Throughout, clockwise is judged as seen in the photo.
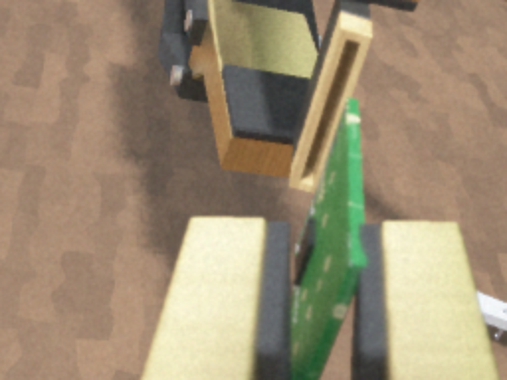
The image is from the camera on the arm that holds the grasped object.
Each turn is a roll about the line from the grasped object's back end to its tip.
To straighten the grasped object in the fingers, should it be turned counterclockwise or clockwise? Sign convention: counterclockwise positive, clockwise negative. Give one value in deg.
16
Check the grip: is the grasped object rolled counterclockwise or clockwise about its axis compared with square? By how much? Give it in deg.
Clockwise, 16°
